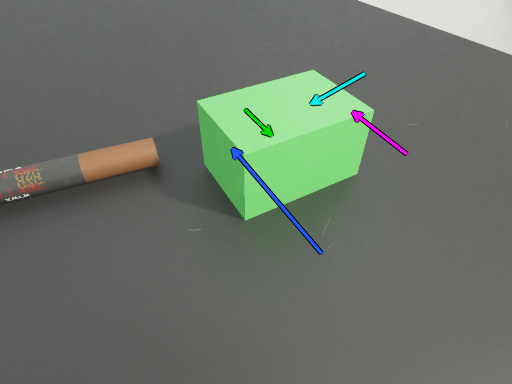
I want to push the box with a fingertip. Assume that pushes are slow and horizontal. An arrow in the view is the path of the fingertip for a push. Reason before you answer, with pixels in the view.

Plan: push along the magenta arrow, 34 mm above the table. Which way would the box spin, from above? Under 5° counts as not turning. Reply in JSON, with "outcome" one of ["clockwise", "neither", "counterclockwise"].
Center of mass: [281, 139]
Path: [405, 153] to [353, 112]
Looking along the push, its line passes 37 mm right of the center of mass.
Pushing on the right turns it counterclockwise.
Answer: {"outcome": "counterclockwise"}
